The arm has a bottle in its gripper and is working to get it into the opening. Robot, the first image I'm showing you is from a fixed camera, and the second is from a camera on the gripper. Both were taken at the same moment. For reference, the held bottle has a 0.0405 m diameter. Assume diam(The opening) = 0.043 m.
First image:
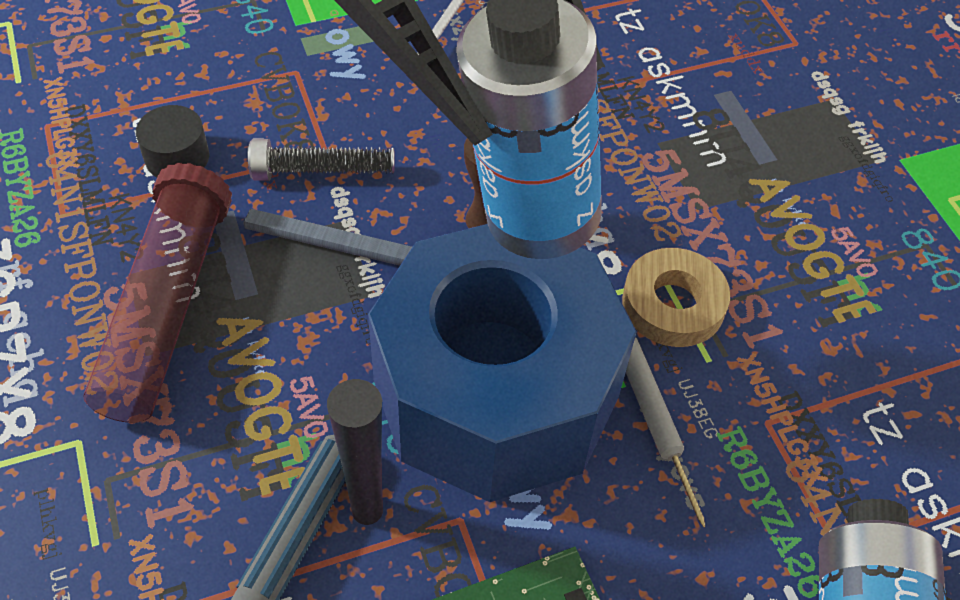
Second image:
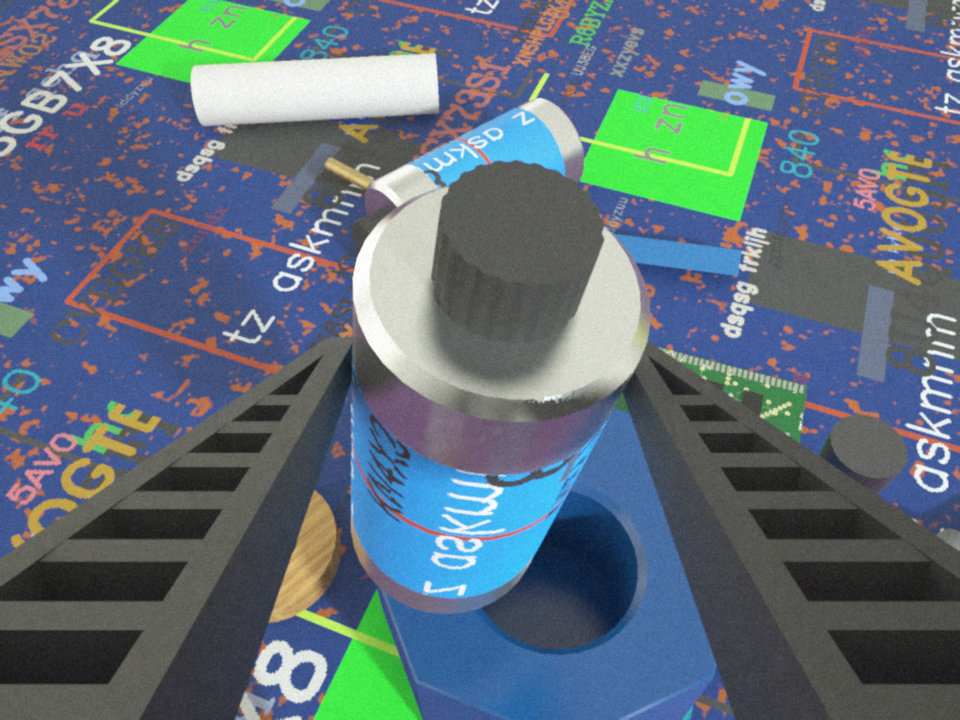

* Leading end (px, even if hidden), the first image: (544, 214)
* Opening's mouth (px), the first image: (493, 311)
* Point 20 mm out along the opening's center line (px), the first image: (496, 279)
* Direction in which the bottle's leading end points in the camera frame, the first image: [0.11, 0.53, 0.84]
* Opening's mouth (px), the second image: (553, 560)
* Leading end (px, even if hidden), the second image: (444, 523)
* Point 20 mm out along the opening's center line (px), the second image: (559, 525)
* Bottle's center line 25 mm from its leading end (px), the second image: (457, 474)
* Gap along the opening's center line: 30.9 mm
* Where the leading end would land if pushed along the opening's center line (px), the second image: (449, 578)
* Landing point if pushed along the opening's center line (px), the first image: (537, 266)
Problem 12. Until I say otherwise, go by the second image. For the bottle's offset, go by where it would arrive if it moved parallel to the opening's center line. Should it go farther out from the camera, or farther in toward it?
Farther out from the camera, 6.1 mm.
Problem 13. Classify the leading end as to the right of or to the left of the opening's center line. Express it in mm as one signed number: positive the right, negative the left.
-25.9
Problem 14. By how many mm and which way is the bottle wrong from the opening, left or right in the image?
25.9 mm left
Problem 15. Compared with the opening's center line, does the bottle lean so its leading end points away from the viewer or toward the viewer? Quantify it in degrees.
3 degrees away
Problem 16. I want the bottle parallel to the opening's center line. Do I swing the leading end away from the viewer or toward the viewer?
Toward
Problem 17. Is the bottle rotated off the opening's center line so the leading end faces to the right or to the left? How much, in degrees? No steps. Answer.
8 degrees left
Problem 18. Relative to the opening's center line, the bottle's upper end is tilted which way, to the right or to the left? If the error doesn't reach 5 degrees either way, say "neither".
Right
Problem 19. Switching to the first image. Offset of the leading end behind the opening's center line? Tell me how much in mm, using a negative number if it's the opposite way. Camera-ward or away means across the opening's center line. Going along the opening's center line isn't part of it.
+22.3
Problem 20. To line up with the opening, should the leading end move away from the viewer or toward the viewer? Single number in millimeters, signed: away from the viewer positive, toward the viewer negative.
-22.3
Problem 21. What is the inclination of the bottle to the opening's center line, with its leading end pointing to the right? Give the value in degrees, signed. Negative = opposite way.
+8
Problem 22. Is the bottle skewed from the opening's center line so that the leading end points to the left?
No
